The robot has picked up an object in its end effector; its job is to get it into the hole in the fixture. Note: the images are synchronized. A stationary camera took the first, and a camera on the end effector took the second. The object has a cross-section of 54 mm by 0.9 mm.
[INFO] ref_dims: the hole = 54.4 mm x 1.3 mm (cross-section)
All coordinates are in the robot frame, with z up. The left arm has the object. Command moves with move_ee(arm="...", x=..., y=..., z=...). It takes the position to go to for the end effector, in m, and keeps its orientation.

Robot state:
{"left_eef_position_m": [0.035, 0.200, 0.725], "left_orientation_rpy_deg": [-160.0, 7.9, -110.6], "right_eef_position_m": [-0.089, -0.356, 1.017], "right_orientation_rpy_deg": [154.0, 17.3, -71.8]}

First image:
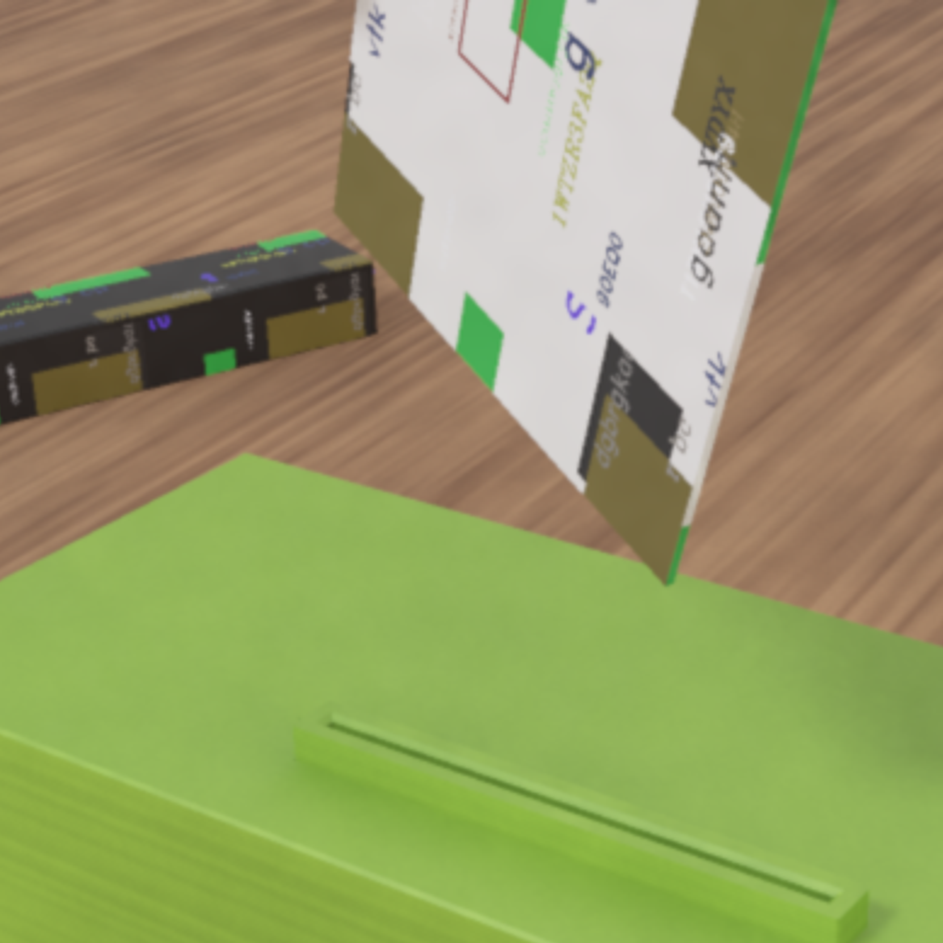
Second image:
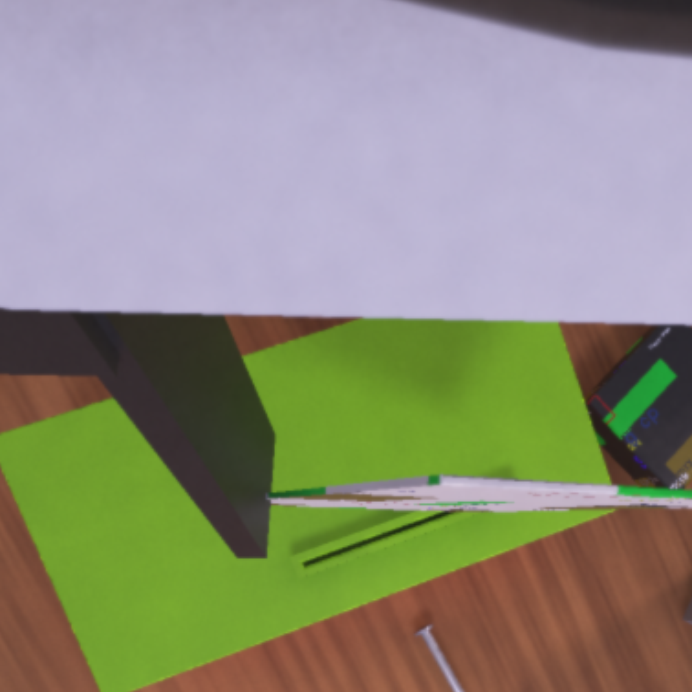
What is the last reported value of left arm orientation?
[-160.0, 7.9, -110.6]
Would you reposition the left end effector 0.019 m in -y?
move_ee(arm="left", x=0.035, y=0.181, z=0.725)
